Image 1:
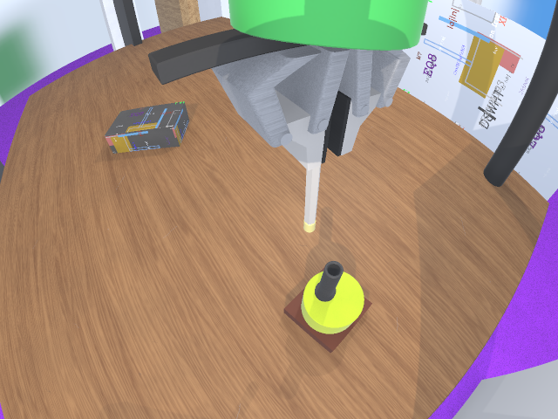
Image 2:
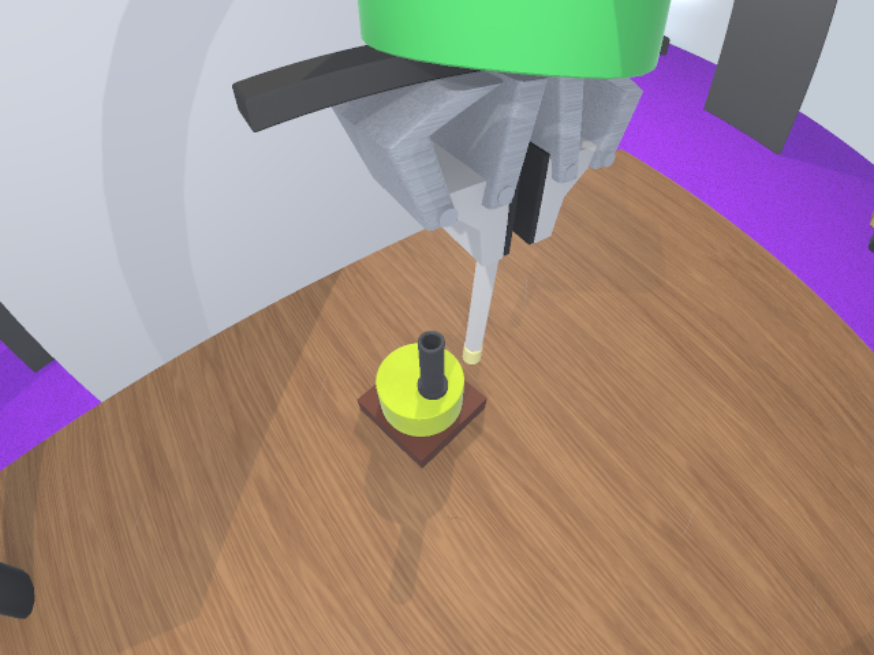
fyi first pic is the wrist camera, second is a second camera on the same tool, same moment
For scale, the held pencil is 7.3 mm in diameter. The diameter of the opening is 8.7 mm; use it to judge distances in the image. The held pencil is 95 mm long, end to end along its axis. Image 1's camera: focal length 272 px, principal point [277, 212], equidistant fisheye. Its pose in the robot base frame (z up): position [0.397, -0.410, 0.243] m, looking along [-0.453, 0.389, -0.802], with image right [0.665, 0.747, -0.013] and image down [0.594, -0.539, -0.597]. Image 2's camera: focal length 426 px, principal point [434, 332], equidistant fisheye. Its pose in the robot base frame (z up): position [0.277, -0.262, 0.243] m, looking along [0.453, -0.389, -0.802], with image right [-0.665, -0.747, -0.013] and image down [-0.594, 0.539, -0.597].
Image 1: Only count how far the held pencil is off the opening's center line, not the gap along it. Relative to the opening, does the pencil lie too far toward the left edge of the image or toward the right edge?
It lies too far toward the left edge.

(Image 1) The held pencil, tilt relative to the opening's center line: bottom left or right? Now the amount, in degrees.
right, 2.1 degrees

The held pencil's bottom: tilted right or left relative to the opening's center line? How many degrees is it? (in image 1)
right, 2.1 degrees

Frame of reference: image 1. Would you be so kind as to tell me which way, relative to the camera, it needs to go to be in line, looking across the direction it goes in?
Toward the camera

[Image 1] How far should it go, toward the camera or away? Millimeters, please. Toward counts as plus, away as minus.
+15 mm
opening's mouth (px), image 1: [334, 269]
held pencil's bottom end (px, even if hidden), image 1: [309, 228]
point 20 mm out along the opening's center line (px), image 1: [339, 255]
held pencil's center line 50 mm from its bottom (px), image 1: [313, 172]
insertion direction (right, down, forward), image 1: [0.01, 0.60, 0.80]
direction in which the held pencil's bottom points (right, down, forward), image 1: [0.05, 0.60, 0.80]
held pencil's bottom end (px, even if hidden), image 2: [471, 358]
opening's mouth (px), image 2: [431, 340]
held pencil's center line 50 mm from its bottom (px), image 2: [486, 270]
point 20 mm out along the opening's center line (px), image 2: [430, 313]
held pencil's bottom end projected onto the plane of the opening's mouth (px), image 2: [469, 379]
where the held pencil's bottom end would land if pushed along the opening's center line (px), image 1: [307, 242]

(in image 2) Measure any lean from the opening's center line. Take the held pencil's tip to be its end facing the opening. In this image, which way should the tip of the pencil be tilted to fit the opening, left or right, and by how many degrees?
Right, 2.2 degrees

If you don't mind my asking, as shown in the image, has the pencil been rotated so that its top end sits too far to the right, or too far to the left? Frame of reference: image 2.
Its top end sits 2.2° too far to the right.

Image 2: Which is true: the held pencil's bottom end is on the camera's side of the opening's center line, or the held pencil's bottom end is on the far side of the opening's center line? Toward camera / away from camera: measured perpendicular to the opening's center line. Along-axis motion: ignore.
camera's side

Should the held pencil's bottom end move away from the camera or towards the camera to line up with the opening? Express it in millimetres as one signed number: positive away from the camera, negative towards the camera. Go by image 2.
20
